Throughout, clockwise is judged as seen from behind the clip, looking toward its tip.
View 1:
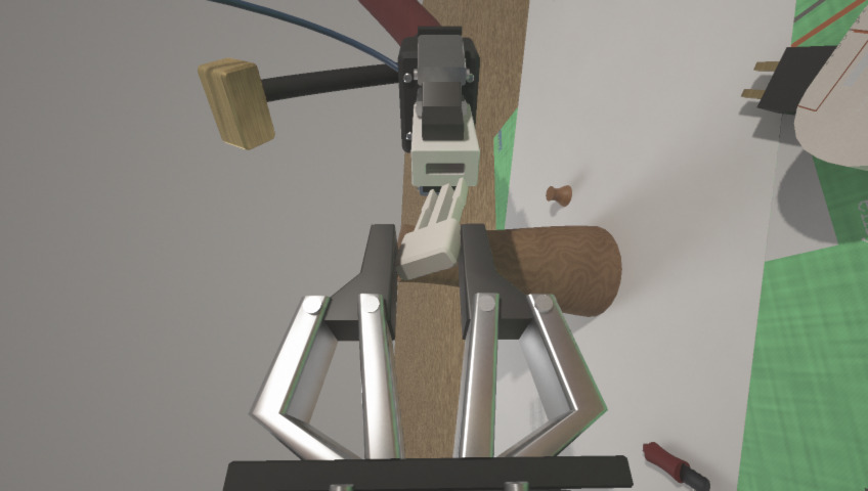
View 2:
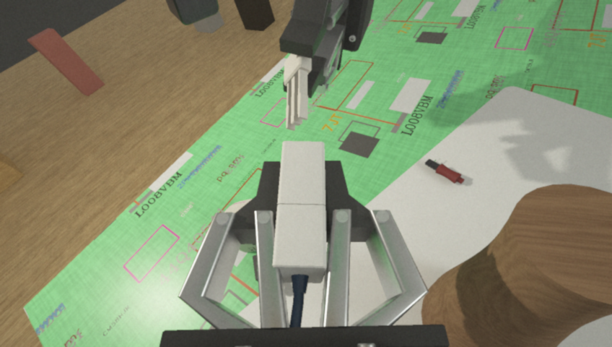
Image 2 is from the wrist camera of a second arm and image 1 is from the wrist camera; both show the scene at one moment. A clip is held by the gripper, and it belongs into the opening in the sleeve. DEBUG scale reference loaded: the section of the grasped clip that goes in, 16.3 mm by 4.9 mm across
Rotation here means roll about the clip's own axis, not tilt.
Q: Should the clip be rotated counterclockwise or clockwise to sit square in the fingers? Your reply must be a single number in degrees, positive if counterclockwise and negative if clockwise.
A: -30
